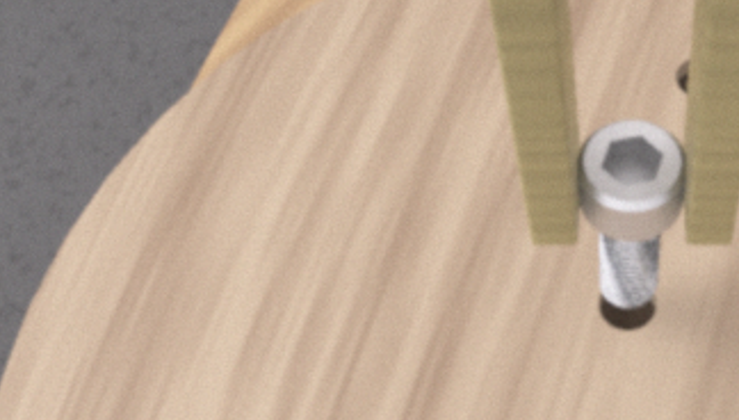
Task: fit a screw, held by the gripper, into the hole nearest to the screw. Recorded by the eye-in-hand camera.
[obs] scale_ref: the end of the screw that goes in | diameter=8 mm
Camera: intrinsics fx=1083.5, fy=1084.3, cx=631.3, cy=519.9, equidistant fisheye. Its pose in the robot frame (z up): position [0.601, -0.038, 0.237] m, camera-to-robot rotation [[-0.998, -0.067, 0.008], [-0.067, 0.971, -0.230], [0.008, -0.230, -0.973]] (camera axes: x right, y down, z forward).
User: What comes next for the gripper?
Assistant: It's lined up and straight, so guide it straight in.

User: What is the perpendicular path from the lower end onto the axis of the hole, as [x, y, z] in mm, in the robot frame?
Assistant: [0.1, 0.0, 0.0]

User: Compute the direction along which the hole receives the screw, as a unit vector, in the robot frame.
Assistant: [0.00, 0.00, -1.00]

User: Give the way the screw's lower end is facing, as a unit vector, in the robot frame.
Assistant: [0.01, 0.00, -1.00]
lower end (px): x=628, y=283
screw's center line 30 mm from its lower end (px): x=632, y=169
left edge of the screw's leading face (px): x=600, y=282
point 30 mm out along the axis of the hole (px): x=628, y=199
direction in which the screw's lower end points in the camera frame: [-0.02, 0.23, 0.97]
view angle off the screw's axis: 26°
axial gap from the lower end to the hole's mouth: 6.8 mm
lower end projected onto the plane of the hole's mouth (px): x=628, y=303
